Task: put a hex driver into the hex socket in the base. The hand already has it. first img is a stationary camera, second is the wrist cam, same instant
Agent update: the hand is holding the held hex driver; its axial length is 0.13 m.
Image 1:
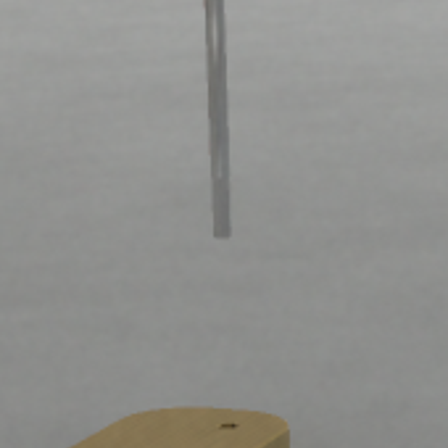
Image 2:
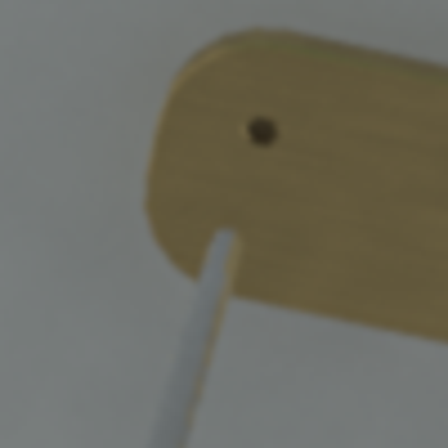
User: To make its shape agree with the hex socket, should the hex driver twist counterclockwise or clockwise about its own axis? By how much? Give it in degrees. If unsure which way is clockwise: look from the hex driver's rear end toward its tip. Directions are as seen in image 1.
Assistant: Unclear from this view: probably between 28° clockwise and 8° counterclockwise. I'd look again from closer, or from another side.
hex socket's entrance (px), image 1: (227, 425)
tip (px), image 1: (222, 237)
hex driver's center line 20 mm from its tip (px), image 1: (218, 115)
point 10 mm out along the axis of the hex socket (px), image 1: (225, 366)
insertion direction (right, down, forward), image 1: [0.05, 0.99, 0.16]
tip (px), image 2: (227, 242)
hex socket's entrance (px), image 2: (262, 132)
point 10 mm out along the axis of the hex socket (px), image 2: (254, 165)
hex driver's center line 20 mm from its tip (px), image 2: (201, 330)
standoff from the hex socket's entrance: 31.4 mm
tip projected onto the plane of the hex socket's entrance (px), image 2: (255, 129)
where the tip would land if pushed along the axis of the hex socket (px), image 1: (230, 424)
